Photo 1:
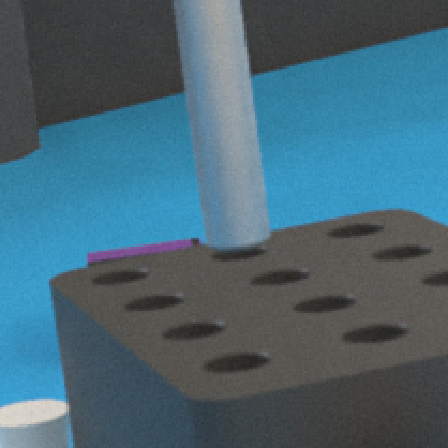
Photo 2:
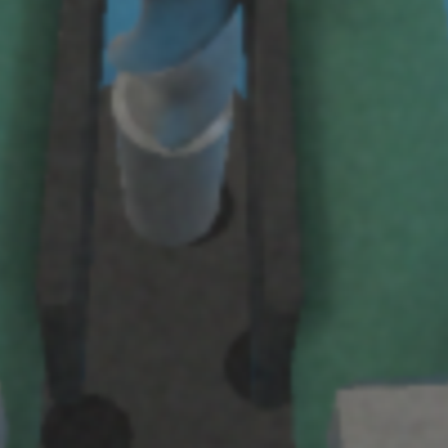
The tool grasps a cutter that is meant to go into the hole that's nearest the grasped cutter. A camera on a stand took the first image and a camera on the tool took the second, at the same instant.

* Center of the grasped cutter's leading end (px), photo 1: (239, 245)
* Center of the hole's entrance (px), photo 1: (236, 361)
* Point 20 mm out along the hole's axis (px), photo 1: (220, 244)
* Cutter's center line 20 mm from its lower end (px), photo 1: (223, 126)
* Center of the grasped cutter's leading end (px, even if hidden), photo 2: (170, 205)
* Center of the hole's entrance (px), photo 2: (189, 203)
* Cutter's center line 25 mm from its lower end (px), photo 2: (171, 159)
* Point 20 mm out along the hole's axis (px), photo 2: (192, 171)
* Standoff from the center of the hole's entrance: 0.0185 m
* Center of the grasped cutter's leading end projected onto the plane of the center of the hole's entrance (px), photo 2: (170, 232)
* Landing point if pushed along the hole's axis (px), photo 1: (253, 353)
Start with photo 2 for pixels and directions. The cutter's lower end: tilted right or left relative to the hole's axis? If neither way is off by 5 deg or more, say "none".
none
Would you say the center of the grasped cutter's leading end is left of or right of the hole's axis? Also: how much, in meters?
0.0024 m left
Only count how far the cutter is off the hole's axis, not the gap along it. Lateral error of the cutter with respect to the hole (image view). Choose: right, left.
Left
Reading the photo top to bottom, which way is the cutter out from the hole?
Toward the bottom
